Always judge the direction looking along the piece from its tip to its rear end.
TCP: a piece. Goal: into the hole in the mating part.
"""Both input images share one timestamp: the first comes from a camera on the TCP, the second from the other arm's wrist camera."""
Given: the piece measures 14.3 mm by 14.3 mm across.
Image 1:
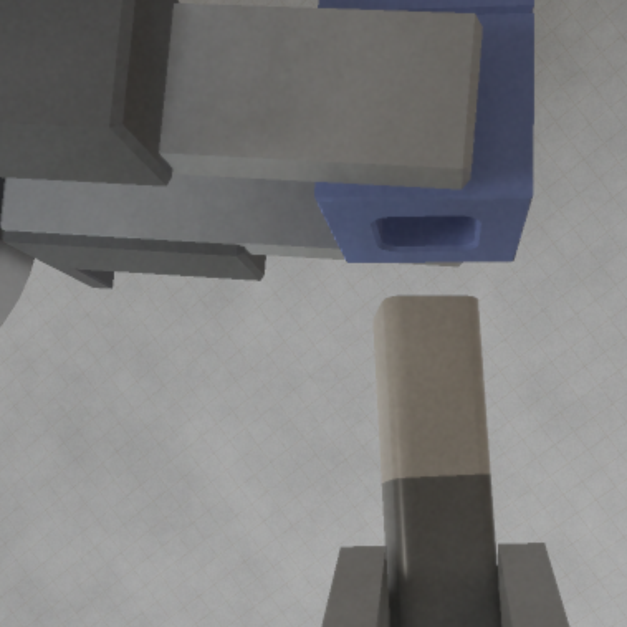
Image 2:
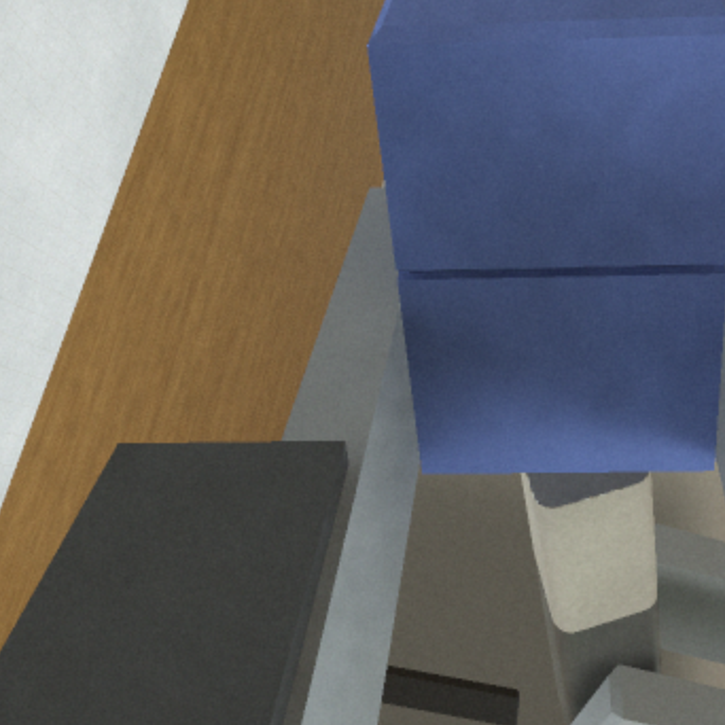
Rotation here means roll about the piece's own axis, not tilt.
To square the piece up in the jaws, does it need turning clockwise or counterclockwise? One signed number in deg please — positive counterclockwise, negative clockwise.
-13.8
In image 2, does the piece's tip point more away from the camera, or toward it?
Toward
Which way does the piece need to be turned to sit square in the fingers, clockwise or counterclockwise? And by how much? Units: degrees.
13.8 degrees clockwise
